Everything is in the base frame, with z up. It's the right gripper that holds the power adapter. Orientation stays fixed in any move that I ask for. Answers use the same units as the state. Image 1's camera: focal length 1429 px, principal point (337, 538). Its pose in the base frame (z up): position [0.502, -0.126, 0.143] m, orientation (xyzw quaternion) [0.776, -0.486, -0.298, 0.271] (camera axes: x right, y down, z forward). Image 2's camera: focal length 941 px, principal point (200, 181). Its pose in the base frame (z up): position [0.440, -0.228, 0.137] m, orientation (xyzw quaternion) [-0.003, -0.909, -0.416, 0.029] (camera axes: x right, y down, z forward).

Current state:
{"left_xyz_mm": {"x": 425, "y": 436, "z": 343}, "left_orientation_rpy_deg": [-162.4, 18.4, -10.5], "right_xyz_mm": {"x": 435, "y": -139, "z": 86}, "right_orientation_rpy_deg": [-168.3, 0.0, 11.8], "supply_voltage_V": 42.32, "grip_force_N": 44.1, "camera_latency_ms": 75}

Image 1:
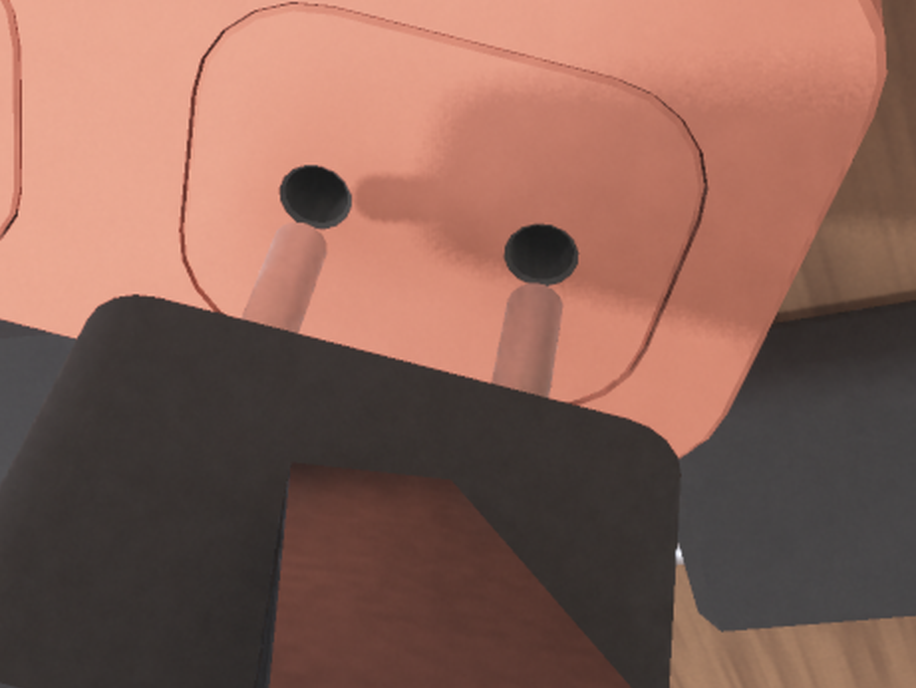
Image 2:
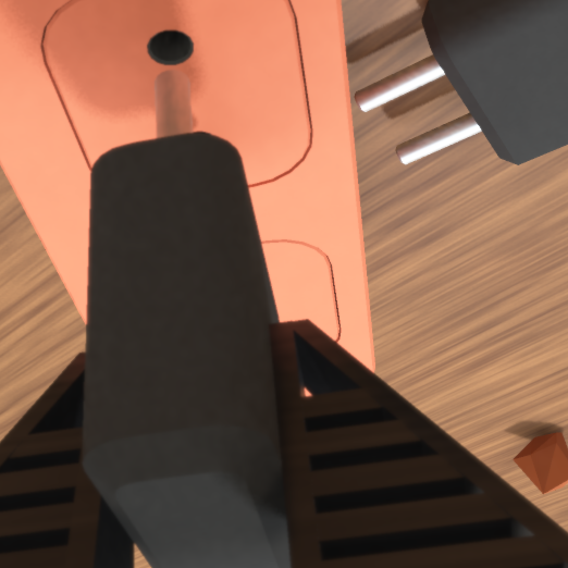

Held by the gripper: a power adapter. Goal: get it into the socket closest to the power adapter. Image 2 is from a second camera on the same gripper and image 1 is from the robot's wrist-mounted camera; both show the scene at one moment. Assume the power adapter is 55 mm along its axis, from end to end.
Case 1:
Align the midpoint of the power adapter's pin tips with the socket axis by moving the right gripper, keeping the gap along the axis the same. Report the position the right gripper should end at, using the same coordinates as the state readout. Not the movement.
{"x": 435, "y": -139, "z": 86}
